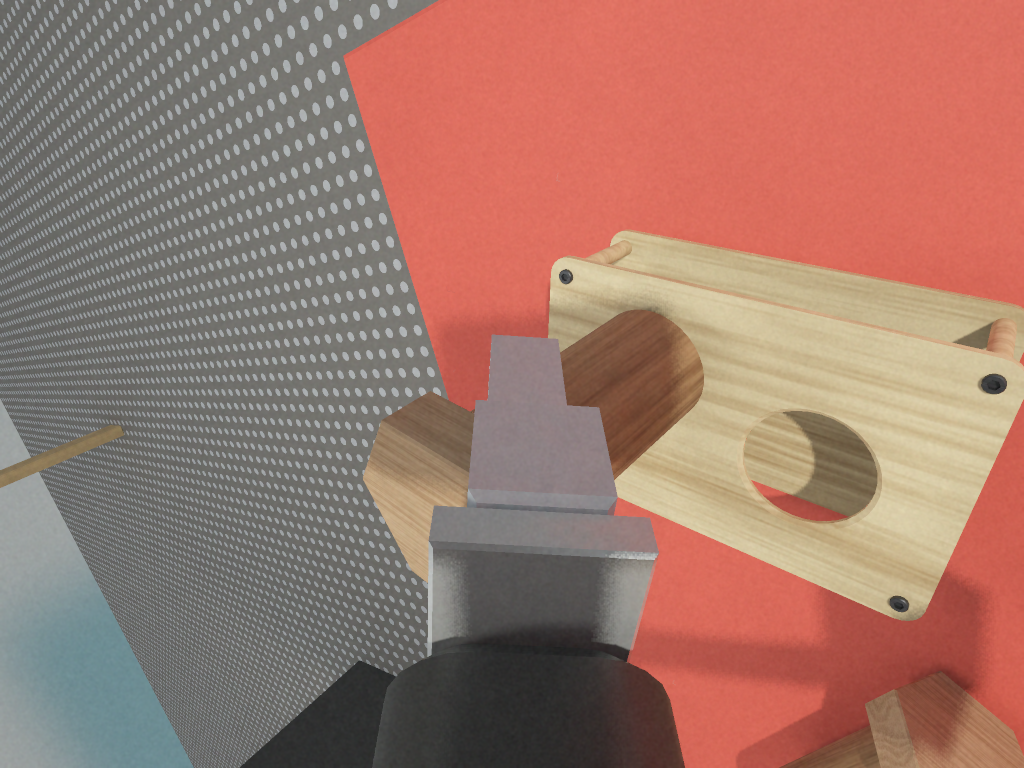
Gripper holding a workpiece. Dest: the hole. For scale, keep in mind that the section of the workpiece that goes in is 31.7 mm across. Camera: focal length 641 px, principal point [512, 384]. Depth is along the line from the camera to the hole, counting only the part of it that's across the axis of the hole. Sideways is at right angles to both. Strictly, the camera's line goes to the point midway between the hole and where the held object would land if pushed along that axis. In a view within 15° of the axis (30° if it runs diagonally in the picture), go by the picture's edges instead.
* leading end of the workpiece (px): [649, 365]
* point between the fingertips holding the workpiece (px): [512, 468]
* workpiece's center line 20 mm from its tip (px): [605, 399]
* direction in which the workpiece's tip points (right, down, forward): [0.67, -0.44, 0.60]
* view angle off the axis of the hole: 33°
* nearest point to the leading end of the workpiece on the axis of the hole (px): [797, 483]
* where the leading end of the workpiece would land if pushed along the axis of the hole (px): [659, 356]
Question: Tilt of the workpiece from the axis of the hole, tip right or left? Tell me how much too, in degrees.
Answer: right, 3°
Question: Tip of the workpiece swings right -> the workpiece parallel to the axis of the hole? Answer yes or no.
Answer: no
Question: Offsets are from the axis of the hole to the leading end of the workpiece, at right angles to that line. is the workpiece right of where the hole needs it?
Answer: no
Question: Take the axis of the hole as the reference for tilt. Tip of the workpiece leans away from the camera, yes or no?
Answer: No
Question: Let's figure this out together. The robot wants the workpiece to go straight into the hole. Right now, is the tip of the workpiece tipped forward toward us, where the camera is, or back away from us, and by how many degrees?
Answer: Forward toward us, 8 degrees.
